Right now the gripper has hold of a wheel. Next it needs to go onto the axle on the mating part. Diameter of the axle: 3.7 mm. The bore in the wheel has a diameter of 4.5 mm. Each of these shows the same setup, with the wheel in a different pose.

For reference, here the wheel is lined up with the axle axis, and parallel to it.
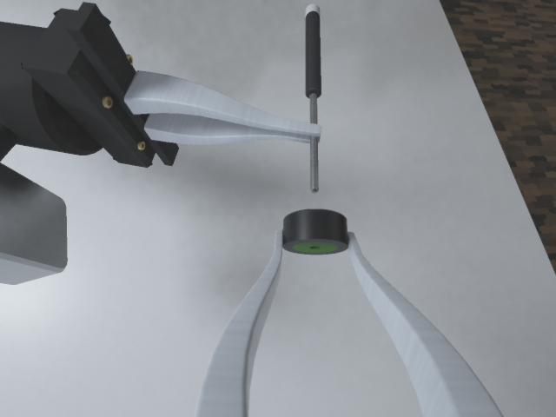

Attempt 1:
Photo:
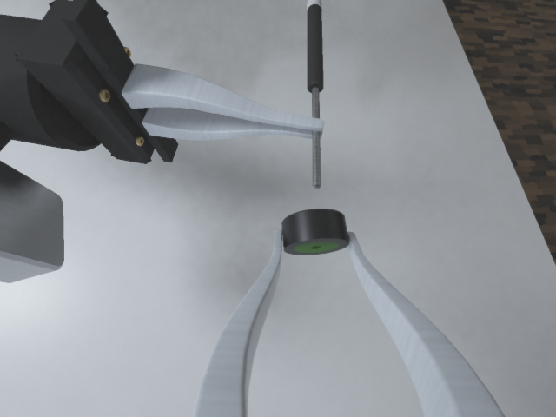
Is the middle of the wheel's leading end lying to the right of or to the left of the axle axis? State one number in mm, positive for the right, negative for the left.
-2
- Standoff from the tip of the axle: 13 mm

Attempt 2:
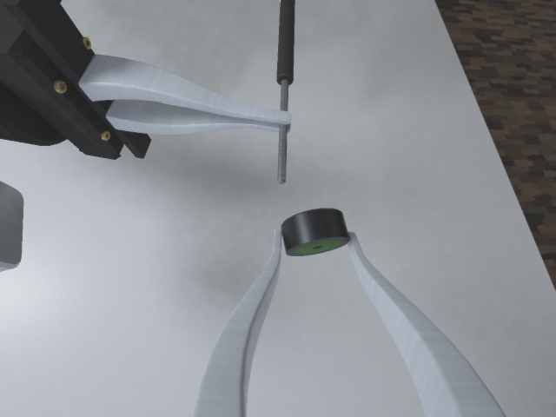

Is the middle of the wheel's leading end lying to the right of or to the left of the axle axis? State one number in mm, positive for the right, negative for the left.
13
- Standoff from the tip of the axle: 13 mm

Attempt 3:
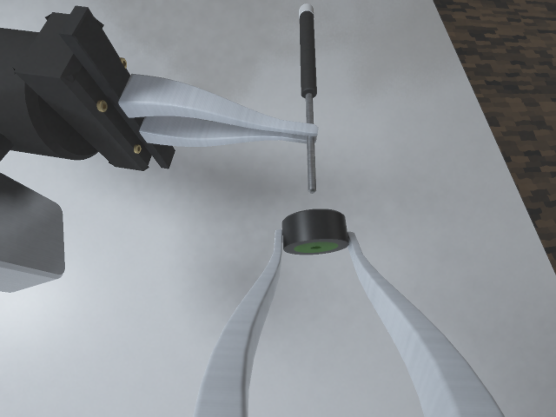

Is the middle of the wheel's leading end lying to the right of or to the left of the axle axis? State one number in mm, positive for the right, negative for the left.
0
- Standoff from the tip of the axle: 13 mm

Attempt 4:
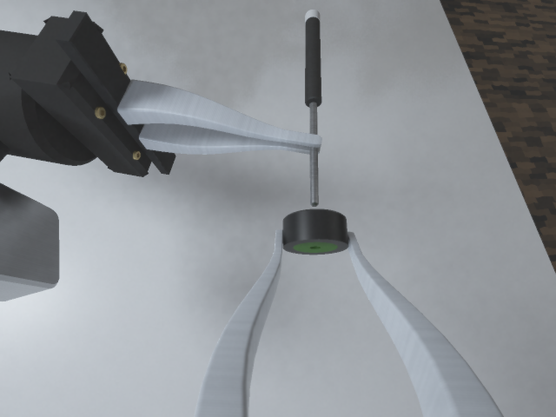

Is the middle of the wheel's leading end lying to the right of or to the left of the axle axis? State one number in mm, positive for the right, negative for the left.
0
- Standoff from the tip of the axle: 5 mm
